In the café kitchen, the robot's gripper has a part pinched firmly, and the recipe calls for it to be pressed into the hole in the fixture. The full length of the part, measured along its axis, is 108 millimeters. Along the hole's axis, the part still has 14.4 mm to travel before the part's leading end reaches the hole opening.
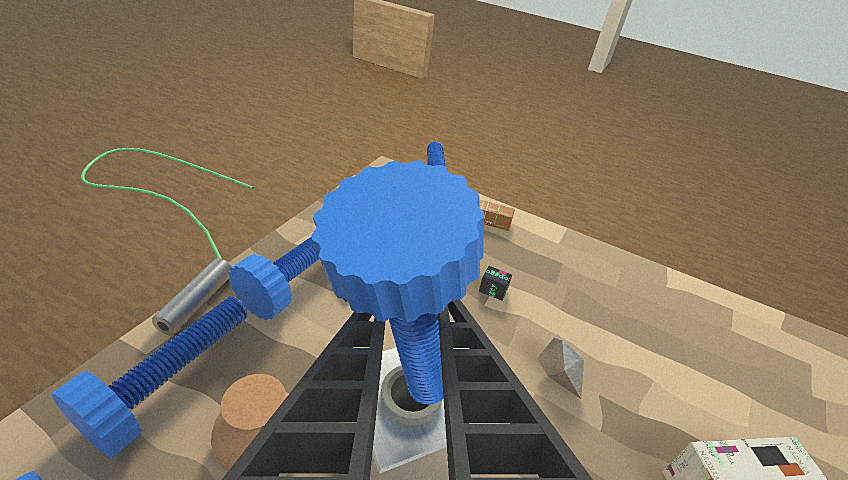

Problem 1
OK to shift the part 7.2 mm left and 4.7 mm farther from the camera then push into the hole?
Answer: No. Swing the part's rear end 10 degrees right and 11 degrees farther from the camera, pivoting on its bottom. Then make that move, and guide it straight in.
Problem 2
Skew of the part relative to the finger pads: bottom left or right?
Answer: Right
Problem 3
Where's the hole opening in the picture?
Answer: (412, 389)
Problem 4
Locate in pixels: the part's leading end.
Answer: (429, 383)
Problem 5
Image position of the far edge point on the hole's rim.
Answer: (416, 372)
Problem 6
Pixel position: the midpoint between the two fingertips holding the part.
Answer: (412, 290)
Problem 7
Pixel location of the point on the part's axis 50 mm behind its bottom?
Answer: (418, 325)
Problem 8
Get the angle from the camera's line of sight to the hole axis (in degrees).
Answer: 33 degrees
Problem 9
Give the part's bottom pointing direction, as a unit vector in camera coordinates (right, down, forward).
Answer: [0.09, 0.66, 0.74]
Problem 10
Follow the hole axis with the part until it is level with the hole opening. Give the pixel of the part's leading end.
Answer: (425, 401)
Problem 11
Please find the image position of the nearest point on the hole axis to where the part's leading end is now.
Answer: (415, 372)
